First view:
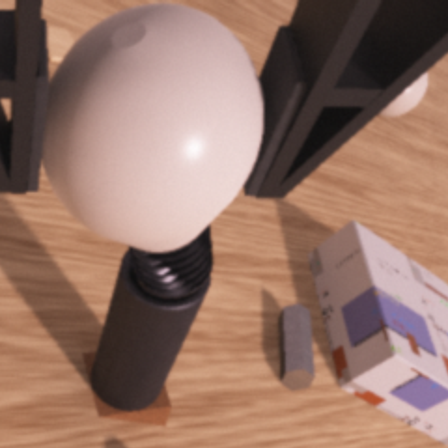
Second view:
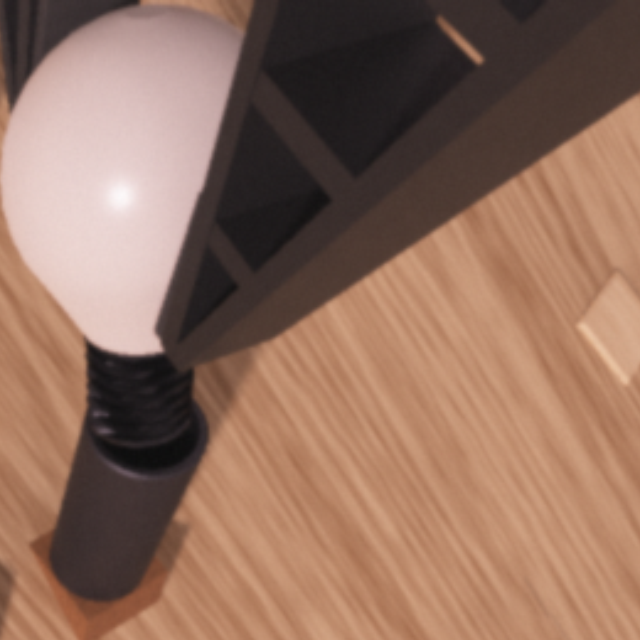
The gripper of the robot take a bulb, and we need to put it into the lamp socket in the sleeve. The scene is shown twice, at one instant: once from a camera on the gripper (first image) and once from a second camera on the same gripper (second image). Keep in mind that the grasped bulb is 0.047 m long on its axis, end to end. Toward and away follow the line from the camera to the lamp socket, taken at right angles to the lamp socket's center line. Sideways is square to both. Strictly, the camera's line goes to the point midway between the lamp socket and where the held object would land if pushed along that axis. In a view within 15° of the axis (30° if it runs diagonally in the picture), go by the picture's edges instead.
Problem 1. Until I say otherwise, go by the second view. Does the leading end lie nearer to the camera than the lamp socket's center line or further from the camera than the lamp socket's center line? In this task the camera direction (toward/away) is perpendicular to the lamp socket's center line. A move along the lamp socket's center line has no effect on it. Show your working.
The second view: leading end at (139, 417), lamp socket at (147, 424)
The first view: leading end at (174, 268), lamp socket at (166, 271)
Let g be the gap along the axis, d the offset away from the second view's camera, and s the offset to the right in the second view
s ≈ -1.4 mm
In the second view it looks 0.6 mm out along the axis: 0.61 g + 0.79 d + 0.01 s = 0.6
In the first view it looks 1.3 mm across the axis (right is positive): -0.92 d + 0.39 s = 1.3
Solving: g = 3.6 mm, d = -2.0 mm
Answer: Nearer
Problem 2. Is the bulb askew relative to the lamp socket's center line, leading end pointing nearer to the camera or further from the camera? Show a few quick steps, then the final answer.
If it were straight, the bulb would be seen about 38° from end-on
It's seen about 54° from end-on
Its back end leans 54 - 38 = 16° further from the camera, so its leading end points nearer to the camera
Answer: Nearer
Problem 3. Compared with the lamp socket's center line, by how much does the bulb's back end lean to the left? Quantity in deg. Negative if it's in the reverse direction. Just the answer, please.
15
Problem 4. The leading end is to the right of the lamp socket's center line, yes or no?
No
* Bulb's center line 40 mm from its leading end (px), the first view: (138, 84)
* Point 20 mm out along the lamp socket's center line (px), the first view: (195, 190)
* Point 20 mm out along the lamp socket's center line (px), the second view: (184, 324)
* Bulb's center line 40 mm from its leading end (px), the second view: (145, 93)
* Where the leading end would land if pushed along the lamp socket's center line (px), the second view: (133, 433)
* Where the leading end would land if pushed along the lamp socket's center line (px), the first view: (170, 281)
